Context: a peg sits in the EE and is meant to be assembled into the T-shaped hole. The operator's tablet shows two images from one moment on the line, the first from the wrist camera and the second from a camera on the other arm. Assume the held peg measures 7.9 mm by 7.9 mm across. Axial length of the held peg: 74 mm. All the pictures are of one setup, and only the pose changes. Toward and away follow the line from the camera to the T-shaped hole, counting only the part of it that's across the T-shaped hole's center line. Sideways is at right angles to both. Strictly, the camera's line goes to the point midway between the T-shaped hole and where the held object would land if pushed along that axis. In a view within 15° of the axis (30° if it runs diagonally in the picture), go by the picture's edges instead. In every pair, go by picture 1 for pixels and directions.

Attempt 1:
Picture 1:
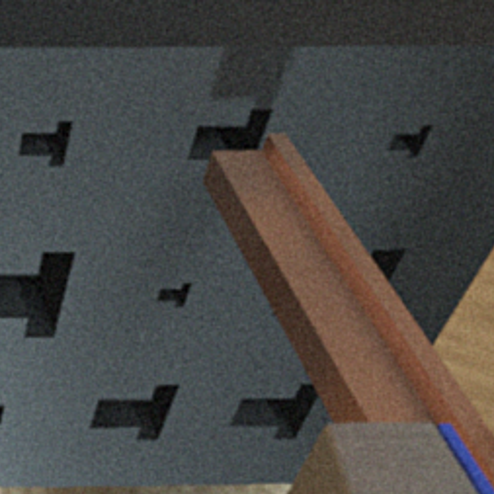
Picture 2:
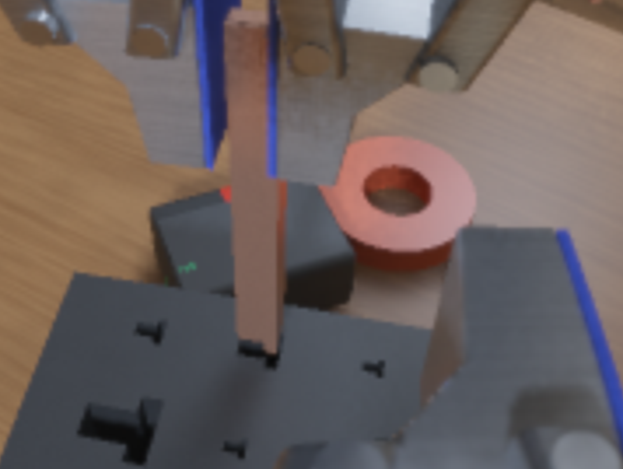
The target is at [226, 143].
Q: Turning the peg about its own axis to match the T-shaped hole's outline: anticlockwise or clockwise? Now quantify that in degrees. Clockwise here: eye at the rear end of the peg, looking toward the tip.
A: 0°
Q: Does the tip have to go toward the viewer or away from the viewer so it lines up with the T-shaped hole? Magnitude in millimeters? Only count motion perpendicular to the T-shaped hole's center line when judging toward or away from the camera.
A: 0.0 mm

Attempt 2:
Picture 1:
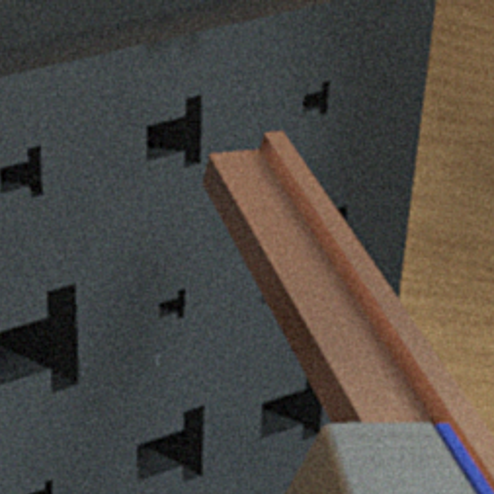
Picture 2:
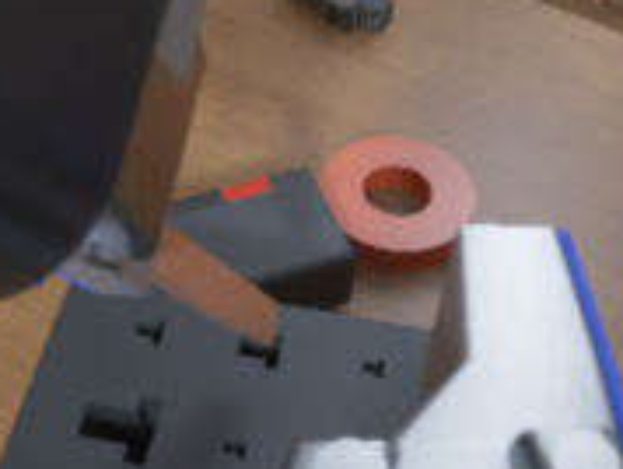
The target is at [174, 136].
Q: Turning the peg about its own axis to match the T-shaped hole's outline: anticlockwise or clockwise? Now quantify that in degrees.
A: 1° anticlockwise
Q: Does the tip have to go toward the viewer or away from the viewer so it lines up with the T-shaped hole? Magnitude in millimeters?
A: 0.8 mm toward

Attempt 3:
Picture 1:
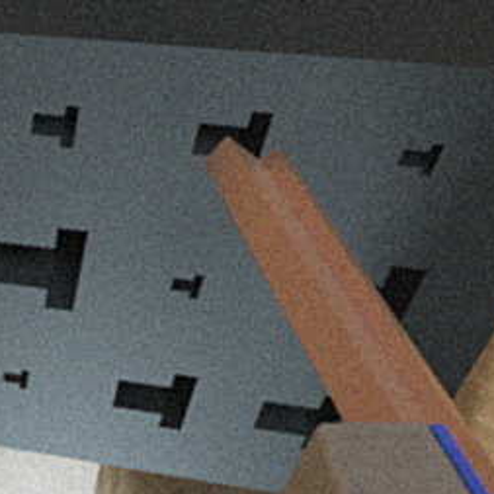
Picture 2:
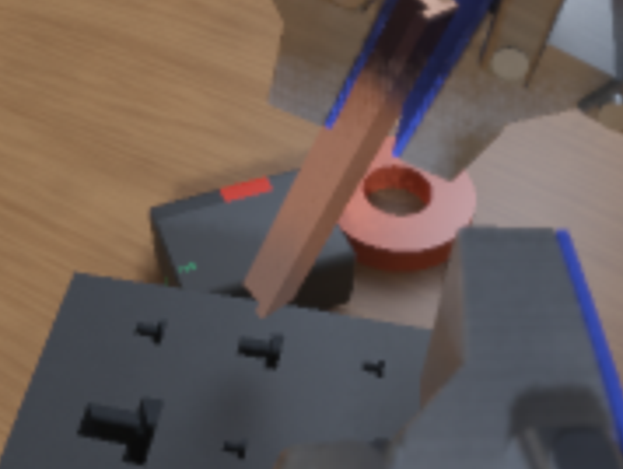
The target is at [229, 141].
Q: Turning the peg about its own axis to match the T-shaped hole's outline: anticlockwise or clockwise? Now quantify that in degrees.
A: 35° anticlockwise
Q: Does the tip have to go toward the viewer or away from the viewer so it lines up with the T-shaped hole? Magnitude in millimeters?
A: 3.7 mm away

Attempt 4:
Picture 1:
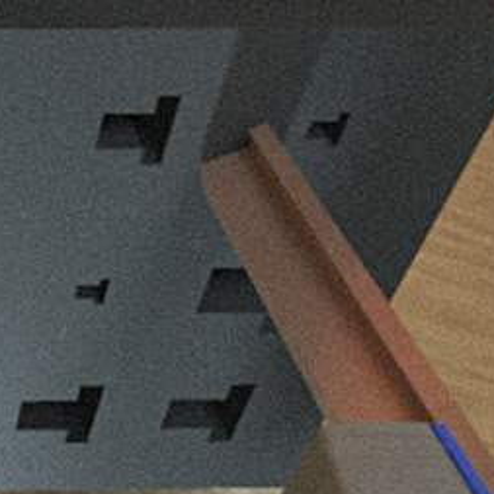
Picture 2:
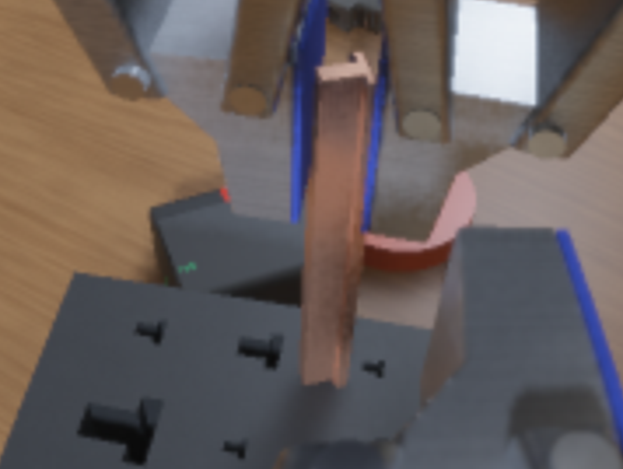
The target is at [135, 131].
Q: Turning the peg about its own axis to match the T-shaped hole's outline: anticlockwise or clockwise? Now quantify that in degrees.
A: 26° clockwise
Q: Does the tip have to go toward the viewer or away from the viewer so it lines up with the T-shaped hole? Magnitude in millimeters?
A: 11.1 mm toward

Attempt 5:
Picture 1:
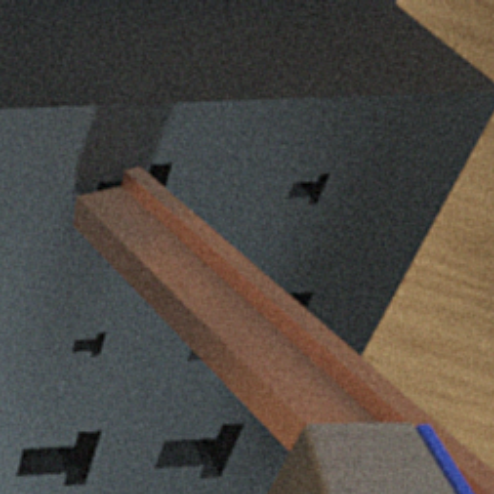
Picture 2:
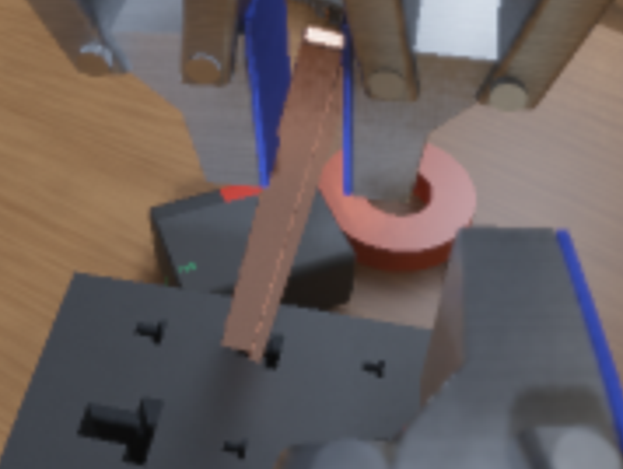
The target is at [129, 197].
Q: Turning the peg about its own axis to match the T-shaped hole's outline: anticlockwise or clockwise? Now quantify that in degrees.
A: 5° clockwise

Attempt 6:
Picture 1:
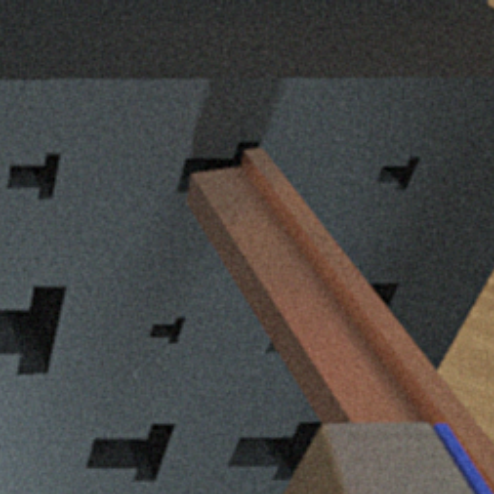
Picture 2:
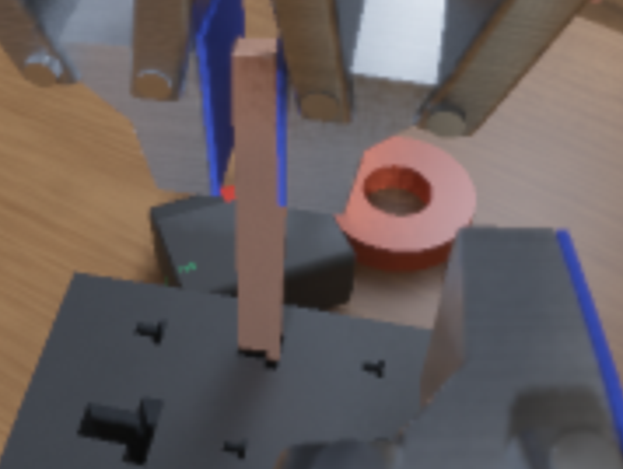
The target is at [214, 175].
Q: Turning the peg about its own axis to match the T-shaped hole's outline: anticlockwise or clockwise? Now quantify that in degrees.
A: 8° clockwise
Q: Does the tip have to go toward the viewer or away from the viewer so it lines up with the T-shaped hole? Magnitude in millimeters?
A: 0.1 mm away
